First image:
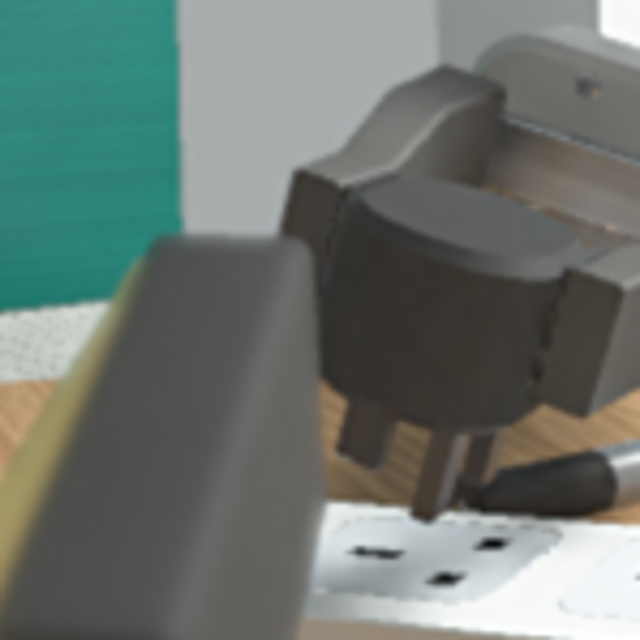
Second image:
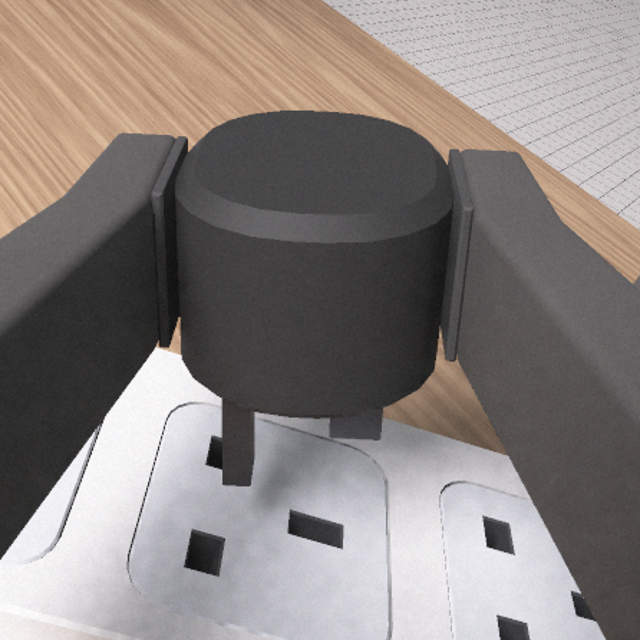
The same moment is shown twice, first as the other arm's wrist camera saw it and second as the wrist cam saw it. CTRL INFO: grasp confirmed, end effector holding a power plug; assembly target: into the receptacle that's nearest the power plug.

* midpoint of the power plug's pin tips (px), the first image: [399, 477]
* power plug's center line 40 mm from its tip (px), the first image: [461, 252]
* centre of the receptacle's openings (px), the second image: [271, 516]
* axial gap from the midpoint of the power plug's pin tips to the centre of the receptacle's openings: 14.8 mm
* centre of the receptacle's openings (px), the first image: [416, 556]
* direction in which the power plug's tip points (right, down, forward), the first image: [-0.27, 0.94, 0.20]
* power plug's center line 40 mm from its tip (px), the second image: [315, 197]

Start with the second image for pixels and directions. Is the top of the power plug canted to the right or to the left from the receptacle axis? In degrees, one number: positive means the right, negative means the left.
-18

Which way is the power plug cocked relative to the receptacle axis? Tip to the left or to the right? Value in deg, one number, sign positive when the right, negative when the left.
+18

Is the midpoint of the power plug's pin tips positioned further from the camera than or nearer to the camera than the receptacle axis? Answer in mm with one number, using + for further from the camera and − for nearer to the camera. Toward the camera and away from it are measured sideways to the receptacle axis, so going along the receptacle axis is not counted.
+4.7

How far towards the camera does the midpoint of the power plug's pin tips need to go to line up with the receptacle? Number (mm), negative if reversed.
+4.7
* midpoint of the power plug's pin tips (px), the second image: [307, 431]
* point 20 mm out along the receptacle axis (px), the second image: [313, 424]
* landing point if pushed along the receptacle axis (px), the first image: [402, 563]
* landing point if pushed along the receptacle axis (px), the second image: [277, 496]

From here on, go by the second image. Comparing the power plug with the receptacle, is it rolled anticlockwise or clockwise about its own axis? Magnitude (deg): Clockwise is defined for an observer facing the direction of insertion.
0 deg
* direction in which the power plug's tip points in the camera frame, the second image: [-0.04, 0.88, 0.47]

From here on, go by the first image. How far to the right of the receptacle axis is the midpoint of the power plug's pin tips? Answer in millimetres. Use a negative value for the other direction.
-2.3

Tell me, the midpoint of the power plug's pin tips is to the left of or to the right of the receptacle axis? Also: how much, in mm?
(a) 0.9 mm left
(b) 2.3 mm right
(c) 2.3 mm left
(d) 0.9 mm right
c

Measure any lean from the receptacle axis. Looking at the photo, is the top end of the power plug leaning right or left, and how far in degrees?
Right, 15°

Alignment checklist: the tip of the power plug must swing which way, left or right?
right
